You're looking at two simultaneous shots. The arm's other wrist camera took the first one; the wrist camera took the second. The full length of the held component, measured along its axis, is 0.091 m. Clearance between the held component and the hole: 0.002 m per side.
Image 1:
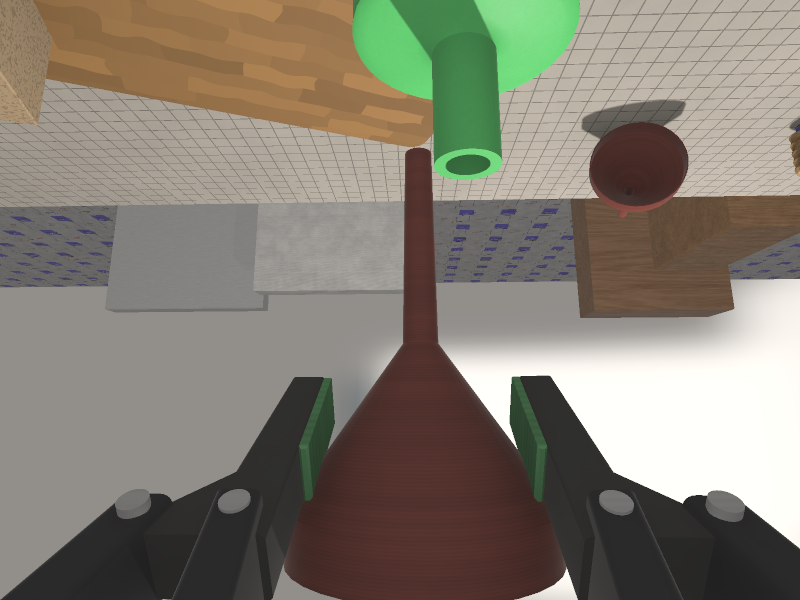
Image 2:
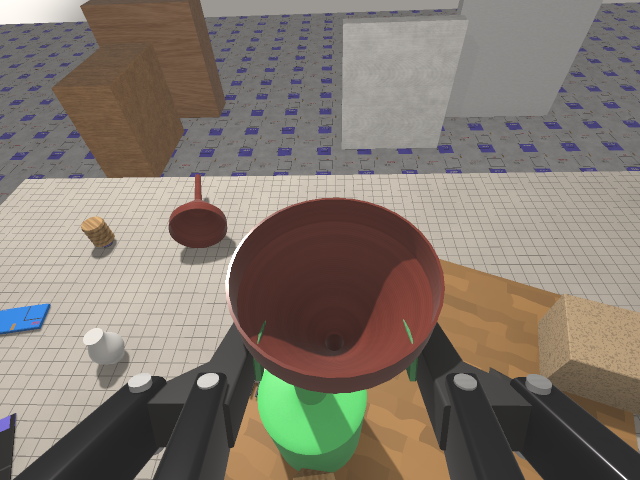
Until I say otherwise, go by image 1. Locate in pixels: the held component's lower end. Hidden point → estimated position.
(418, 154)
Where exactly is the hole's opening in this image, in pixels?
(467, 165)
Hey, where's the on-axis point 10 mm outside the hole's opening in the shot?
(469, 200)
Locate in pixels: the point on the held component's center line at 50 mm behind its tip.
(420, 356)
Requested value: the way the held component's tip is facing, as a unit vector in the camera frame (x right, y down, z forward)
[0.00, -0.98, 0.22]
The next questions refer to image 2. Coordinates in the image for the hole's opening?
(307, 364)
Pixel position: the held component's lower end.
(335, 386)
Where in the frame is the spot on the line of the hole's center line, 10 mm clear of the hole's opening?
(306, 356)
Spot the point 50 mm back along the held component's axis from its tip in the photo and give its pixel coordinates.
(334, 338)
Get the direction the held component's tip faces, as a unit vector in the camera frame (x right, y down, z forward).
[0.04, 0.66, 0.75]
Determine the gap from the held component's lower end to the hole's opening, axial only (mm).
2.3 mm
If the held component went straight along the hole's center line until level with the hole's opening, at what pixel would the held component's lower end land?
(335, 388)
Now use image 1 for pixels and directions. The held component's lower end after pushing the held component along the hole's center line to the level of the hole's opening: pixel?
(418, 145)
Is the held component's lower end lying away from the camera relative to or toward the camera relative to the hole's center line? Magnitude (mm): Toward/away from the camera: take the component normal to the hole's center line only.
toward, 12.1 mm
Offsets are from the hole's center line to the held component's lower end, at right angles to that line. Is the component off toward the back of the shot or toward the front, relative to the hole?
Toward the front
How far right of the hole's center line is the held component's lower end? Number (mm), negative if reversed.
-12.7
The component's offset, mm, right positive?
-12.7 mm
